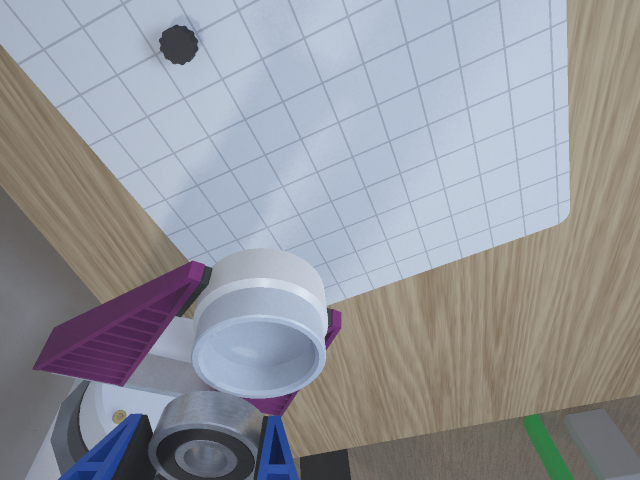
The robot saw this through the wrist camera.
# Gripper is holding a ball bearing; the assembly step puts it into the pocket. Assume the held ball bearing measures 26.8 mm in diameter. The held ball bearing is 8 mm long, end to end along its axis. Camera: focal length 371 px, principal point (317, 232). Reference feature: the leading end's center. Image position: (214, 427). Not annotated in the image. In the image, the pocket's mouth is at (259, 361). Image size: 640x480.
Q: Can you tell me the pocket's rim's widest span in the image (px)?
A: 113 px

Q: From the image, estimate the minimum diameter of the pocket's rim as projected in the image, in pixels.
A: 69 px

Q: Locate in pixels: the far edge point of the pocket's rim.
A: (254, 393)

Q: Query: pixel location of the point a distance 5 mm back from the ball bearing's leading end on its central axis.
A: (209, 446)

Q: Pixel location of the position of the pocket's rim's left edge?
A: (202, 359)

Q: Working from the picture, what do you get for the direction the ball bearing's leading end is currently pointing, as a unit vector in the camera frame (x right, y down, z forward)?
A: [0.01, -0.46, 0.89]

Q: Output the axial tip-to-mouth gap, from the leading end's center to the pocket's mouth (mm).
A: 7 mm

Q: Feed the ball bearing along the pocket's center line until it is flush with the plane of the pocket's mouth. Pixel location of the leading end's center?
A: (218, 400)

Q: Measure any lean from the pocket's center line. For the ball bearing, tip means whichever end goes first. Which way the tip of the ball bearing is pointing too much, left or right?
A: It points too much to the right.

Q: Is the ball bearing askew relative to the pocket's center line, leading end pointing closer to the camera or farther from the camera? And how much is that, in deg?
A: Farther, 6.9°

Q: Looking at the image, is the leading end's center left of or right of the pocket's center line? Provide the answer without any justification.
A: Left

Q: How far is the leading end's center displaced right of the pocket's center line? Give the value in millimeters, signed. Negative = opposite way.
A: -9

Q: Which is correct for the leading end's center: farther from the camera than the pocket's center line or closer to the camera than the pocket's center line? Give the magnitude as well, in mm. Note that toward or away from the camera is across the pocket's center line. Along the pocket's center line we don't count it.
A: Farther, 17 mm

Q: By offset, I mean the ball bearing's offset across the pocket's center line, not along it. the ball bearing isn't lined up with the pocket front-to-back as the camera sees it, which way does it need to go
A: forward, toward the camera
